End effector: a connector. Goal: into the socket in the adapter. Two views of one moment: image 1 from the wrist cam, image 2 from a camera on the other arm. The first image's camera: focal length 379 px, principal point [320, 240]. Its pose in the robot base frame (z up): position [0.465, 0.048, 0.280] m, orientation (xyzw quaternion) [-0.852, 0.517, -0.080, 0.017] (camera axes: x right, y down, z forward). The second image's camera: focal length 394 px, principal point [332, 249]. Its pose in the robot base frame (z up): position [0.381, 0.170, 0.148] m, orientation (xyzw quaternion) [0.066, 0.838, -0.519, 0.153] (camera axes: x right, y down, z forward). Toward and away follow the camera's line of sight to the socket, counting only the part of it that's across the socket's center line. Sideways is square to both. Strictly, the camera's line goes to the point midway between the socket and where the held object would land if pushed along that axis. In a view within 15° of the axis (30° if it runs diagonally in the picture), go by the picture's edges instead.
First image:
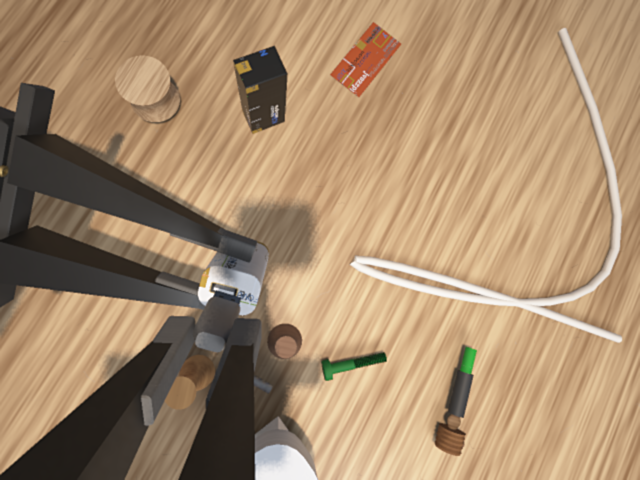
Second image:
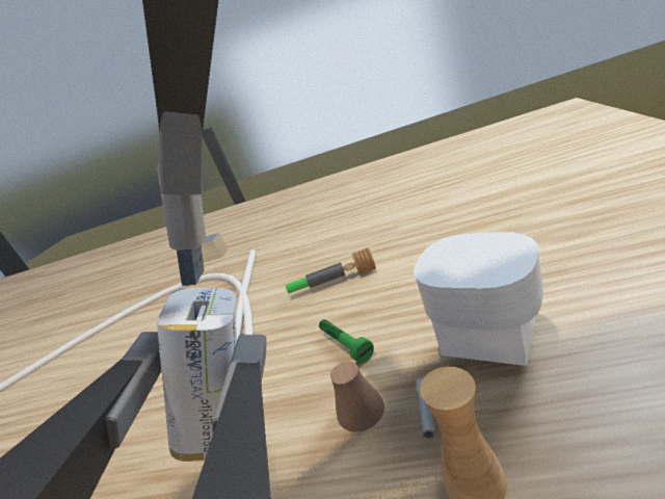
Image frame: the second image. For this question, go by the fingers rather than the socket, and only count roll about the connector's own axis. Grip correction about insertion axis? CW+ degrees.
-17.5°
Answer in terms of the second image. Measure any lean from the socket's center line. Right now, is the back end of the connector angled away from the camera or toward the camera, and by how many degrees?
Away from the camera, 2.1 degrees
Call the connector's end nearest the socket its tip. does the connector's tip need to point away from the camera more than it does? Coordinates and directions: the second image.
yes
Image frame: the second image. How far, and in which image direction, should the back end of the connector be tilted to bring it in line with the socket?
4.1° to the right
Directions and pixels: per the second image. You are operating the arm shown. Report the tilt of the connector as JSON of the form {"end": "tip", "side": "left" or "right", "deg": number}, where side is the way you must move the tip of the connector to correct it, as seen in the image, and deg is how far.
{"end": "tip", "side": "left", "deg": 4.1}
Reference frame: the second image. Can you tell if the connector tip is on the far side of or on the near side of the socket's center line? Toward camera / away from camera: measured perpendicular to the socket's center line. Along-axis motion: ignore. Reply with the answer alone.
far side
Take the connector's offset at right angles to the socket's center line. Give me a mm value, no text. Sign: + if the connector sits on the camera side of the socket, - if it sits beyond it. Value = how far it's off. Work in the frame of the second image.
-3.4
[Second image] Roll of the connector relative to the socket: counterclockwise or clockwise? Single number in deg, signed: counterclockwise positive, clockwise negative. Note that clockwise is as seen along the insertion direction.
-3.6
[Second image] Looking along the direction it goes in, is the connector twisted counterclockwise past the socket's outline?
No.
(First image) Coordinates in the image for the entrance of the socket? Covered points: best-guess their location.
[223, 290]
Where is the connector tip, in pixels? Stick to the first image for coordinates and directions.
[227, 298]
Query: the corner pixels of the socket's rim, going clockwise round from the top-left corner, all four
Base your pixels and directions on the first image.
[212, 282], [237, 288], [235, 297], [209, 291]
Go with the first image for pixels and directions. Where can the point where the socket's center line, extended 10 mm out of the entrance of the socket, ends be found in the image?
[219, 299]
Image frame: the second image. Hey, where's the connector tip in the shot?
[193, 278]
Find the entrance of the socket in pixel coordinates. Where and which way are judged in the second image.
[198, 310]
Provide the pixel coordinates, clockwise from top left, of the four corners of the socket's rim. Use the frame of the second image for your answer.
[193, 301], [209, 301], [203, 320], [186, 320]
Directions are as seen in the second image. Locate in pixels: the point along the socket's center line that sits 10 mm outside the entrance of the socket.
[196, 282]
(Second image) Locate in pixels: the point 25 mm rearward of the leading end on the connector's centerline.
[182, 201]
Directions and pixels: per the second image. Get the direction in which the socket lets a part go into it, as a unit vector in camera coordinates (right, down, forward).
[-0.07, 0.94, 0.34]
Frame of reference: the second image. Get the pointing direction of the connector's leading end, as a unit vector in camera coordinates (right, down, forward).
[0.01, 0.94, 0.33]
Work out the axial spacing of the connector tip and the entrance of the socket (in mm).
9.9 mm
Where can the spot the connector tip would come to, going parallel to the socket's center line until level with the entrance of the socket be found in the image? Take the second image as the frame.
[195, 305]
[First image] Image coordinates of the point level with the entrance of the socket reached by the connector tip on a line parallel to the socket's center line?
[231, 289]
